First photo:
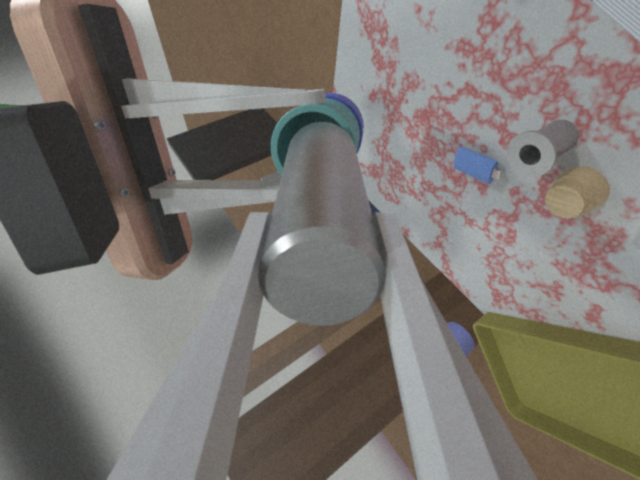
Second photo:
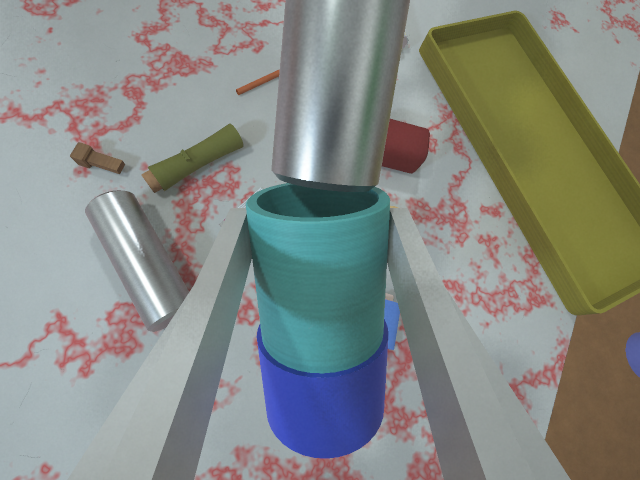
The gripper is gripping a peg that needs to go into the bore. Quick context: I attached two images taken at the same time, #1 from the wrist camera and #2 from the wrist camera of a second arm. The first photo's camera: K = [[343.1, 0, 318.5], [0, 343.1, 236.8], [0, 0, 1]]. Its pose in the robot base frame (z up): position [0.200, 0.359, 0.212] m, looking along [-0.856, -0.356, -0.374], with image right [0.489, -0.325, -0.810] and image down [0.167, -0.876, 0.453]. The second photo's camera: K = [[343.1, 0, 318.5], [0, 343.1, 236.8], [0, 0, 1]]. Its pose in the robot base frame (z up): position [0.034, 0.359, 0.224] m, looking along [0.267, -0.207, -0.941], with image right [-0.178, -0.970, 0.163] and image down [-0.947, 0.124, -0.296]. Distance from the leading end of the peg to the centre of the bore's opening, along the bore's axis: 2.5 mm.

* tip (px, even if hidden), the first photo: (321, 155)
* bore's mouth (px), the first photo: (312, 150)
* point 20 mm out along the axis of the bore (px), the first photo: (304, 160)
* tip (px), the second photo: (324, 182)
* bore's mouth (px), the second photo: (317, 196)
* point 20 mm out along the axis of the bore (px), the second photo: (314, 114)
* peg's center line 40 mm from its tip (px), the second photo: (346, 11)
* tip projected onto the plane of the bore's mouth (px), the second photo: (324, 192)
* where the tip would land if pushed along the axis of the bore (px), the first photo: (322, 154)

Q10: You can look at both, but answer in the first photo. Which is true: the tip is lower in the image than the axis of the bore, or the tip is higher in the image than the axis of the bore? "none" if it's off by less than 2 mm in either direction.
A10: none

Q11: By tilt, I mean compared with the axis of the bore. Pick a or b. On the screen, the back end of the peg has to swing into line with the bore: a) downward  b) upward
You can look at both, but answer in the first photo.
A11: b

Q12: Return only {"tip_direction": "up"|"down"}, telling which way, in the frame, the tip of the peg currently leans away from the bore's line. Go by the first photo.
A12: {"tip_direction": "up"}

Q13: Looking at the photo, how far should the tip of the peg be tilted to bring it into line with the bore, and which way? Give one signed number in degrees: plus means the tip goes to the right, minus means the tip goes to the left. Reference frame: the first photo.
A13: 8°

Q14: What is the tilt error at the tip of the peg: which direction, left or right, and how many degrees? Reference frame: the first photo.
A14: Left, 8°
